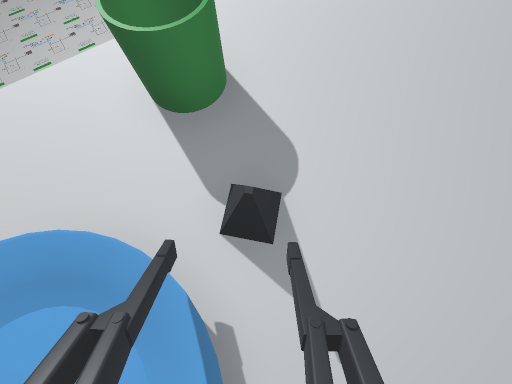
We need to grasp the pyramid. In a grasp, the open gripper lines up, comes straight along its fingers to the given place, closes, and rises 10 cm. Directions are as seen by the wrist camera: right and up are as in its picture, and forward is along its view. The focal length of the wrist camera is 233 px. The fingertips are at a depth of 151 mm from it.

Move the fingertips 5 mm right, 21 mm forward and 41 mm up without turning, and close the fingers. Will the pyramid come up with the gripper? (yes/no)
yes

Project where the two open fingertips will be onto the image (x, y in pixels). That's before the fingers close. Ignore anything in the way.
(193, 186) and (290, 188)

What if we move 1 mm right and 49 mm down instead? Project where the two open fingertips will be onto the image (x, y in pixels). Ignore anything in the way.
(178, 323) and (288, 326)

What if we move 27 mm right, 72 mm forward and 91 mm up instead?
(230, 135) and (305, 136)

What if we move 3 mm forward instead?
(177, 247) and (286, 249)

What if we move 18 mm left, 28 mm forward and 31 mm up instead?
(165, 199) and (258, 201)

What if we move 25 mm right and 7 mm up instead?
(214, 237) and (325, 239)
